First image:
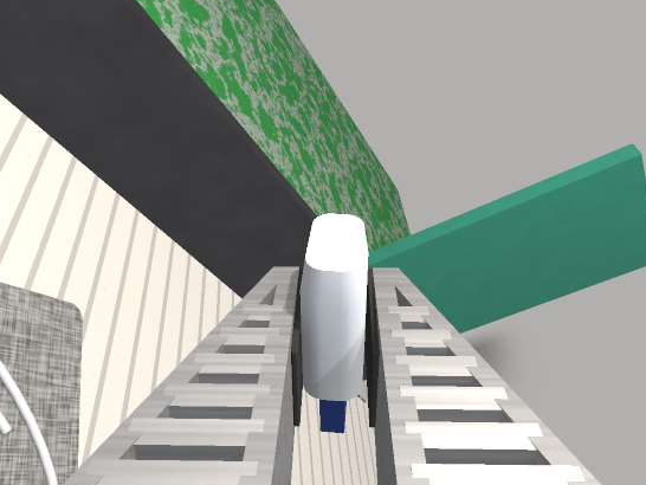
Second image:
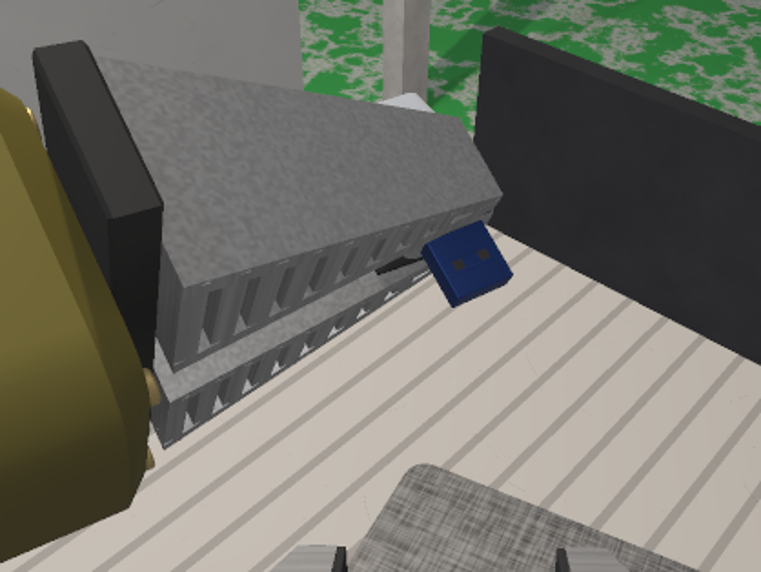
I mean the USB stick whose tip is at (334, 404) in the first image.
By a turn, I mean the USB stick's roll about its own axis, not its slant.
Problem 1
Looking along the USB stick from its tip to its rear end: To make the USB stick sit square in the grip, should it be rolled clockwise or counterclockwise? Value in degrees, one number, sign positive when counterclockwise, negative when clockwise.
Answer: -5

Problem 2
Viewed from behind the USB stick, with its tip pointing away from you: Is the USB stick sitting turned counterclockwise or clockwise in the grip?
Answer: clockwise

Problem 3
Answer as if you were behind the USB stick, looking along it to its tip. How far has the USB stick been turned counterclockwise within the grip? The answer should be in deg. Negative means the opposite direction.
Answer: -5
